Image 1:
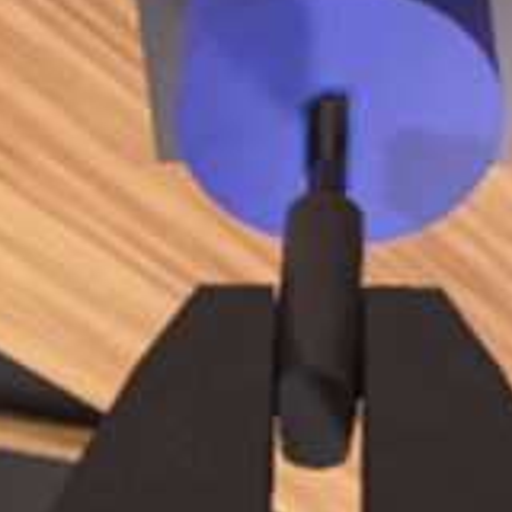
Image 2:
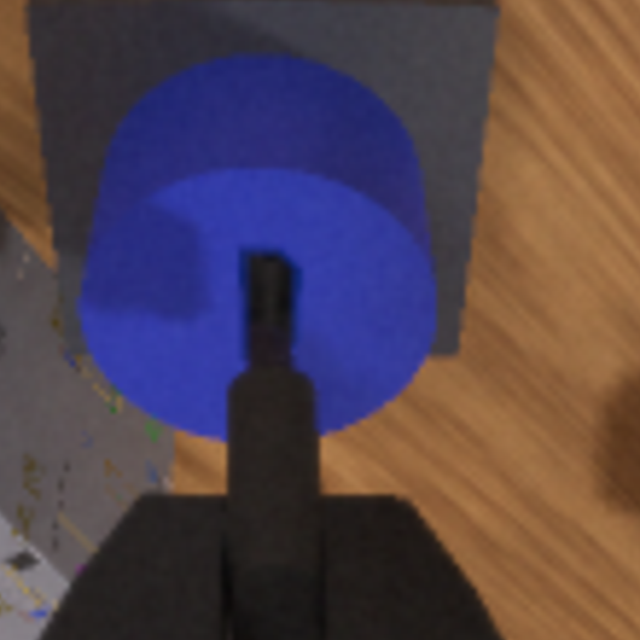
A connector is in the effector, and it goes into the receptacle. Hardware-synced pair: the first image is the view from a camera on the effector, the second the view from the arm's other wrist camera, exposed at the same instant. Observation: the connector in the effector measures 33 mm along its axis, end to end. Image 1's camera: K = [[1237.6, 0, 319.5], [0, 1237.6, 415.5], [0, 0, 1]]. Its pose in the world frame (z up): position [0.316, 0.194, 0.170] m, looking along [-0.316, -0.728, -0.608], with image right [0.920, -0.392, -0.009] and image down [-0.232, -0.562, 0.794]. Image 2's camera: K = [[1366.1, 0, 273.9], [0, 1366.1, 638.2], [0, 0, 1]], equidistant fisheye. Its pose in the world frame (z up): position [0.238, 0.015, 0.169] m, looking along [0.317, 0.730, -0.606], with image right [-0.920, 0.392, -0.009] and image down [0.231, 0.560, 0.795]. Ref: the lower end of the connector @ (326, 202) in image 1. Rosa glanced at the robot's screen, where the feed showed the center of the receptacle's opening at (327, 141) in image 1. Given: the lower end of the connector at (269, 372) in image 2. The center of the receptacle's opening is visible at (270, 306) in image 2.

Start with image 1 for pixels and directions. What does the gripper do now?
It's lined up and straight, so slide it straight in.
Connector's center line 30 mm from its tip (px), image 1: (316, 400)
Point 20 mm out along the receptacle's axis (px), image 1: (326, 257)
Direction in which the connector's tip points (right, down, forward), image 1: [0.04, -0.78, 0.63]
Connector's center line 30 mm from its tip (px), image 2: (274, 599)
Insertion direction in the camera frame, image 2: [0.01, -0.80, 0.61]
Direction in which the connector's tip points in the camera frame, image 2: [-0.02, -0.81, 0.59]
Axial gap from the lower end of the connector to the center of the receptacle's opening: 11.1 mm
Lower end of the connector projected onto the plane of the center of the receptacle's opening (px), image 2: (270, 307)
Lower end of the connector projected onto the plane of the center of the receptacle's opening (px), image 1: (327, 140)
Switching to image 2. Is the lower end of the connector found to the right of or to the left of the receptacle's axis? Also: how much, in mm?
0.0 mm
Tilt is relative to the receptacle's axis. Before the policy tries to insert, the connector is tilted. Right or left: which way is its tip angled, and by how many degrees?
Left, 2 degrees
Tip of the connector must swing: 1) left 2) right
2
